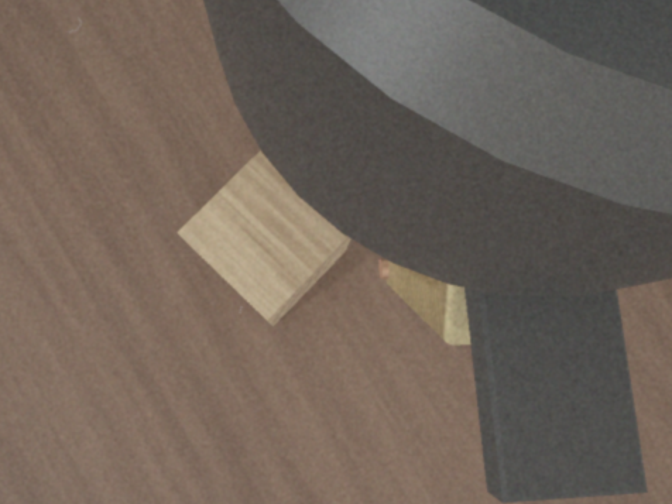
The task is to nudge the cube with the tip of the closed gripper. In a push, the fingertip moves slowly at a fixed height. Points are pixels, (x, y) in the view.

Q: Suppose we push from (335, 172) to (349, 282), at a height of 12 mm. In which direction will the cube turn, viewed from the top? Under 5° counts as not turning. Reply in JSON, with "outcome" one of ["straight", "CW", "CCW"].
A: {"outcome": "CW"}
